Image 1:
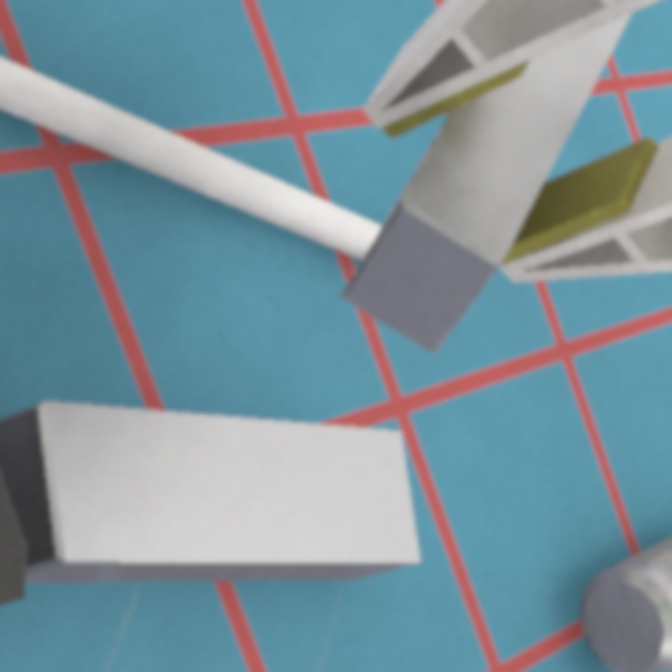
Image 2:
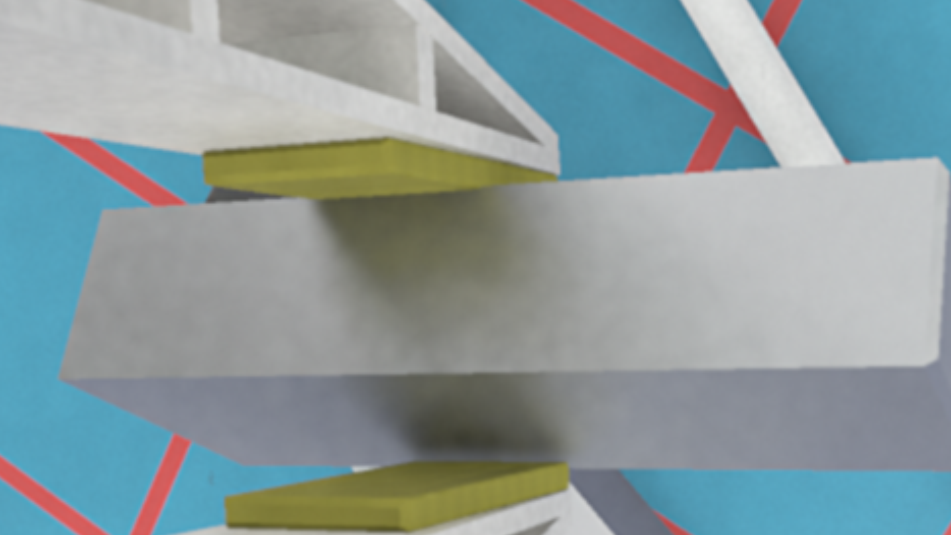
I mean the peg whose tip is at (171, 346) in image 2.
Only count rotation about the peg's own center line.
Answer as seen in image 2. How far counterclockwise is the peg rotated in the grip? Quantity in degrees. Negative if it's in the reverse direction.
-23

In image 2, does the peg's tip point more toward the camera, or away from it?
away

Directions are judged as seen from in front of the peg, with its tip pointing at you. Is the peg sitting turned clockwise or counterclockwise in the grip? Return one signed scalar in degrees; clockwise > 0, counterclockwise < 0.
-23
